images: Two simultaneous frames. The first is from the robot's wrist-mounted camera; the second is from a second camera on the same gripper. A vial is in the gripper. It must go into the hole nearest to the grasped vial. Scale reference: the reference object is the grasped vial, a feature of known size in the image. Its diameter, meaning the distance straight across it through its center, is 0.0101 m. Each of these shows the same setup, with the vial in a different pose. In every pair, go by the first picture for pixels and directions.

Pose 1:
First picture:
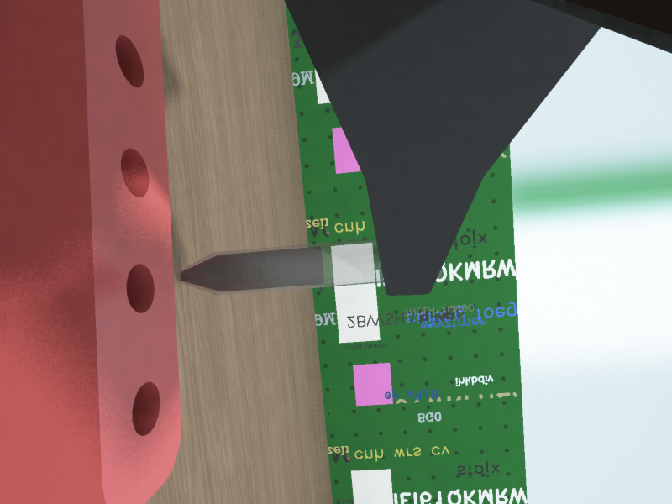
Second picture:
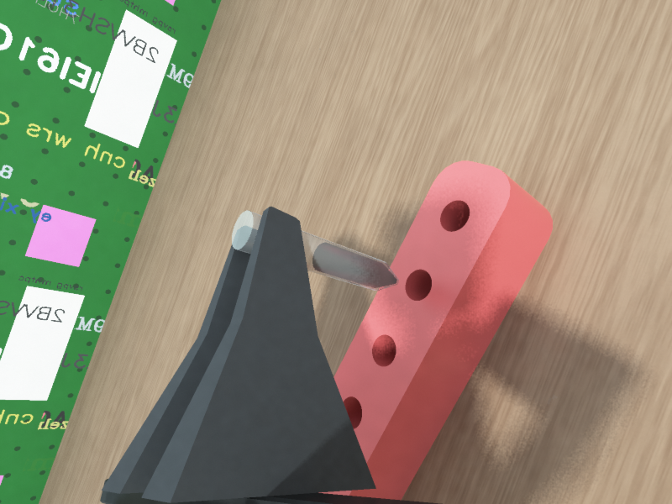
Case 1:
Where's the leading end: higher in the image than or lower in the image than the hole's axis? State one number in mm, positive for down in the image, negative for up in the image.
-2

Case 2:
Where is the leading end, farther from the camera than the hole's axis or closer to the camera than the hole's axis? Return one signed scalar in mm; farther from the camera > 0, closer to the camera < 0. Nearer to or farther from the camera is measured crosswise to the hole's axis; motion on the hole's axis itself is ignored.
3

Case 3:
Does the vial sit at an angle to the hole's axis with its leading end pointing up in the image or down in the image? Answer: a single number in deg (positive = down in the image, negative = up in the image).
0

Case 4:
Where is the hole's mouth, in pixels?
(141, 288)

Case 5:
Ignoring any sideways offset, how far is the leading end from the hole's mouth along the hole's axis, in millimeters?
7 mm

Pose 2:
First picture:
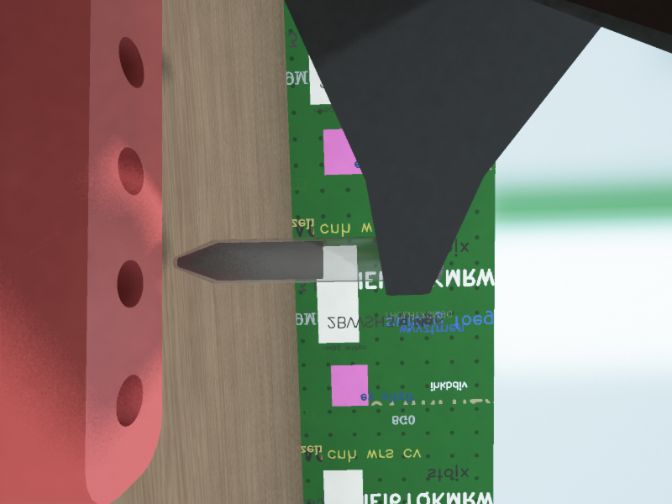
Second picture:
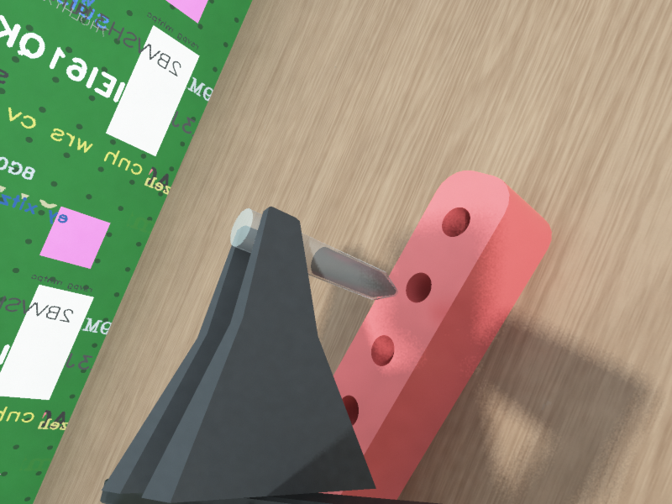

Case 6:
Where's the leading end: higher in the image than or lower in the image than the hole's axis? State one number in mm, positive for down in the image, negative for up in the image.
-5

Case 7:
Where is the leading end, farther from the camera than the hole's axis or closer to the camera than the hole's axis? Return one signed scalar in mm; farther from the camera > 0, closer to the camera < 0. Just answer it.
-2

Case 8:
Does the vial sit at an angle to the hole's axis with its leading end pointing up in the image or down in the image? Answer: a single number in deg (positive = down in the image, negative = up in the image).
-1

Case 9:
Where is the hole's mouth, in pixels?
(131, 283)

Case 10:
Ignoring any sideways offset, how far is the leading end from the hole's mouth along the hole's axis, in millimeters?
11 mm
